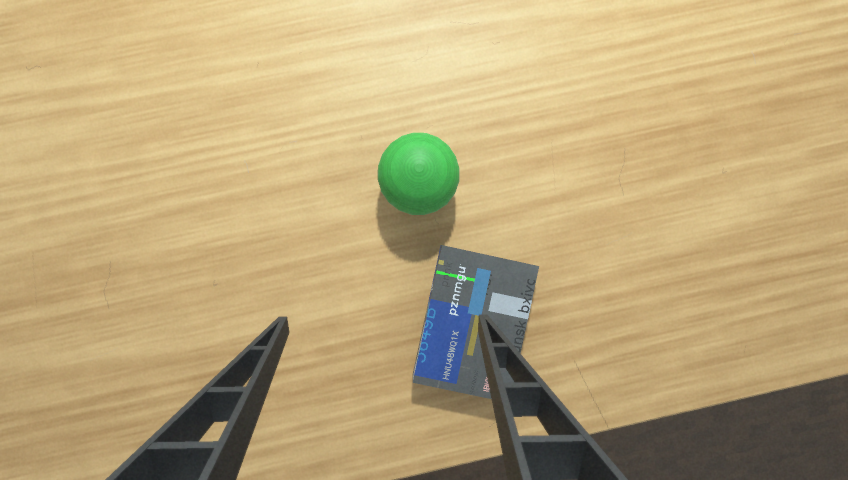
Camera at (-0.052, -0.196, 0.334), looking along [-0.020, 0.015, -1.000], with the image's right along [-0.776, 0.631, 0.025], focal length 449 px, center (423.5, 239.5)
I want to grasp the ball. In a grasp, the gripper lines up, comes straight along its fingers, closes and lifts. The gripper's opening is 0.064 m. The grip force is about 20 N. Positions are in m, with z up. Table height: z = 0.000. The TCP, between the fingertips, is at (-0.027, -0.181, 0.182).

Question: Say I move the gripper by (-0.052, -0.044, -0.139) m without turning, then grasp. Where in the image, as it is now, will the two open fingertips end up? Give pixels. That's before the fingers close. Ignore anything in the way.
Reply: (367, 179) and (466, 179)

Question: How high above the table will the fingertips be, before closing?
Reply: 0.044 m

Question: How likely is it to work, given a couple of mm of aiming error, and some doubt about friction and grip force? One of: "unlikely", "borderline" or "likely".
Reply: borderline
